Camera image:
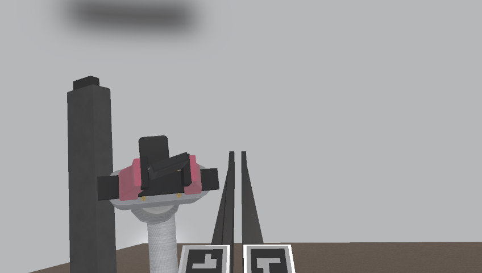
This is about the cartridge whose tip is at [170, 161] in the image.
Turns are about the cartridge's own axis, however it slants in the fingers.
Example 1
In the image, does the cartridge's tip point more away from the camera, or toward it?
toward
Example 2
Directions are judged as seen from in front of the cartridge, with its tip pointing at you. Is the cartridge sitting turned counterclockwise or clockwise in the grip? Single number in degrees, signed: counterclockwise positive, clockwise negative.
16.1
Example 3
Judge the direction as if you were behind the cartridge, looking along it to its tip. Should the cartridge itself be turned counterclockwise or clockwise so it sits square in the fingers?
counterclockwise
